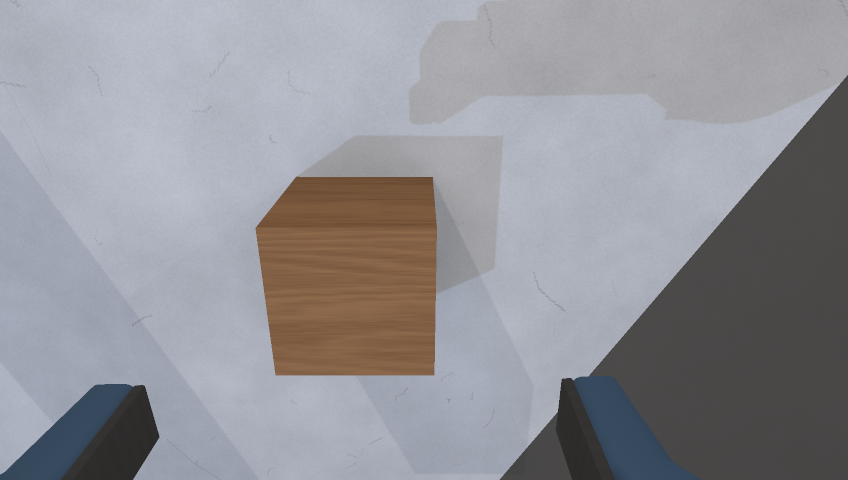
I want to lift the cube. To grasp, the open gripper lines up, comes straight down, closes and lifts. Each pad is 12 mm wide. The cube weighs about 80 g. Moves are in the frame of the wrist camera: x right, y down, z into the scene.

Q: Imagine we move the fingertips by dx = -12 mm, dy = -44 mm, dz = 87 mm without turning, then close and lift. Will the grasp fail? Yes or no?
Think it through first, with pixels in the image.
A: Open fingertips: (253, 200) and (457, 196)
Their height above the table: 16 mm
Way in: clear.
The fingers overlap it by 35 mm from their tips.
Width at the pads: 50 mm
Once gripped, the pads press on it head-on.
Weight: about 80 g
Center of mass: (360, 268), 24 mm horizontally from the middle of where it's gripped
The pads can hold that.
Answer: No
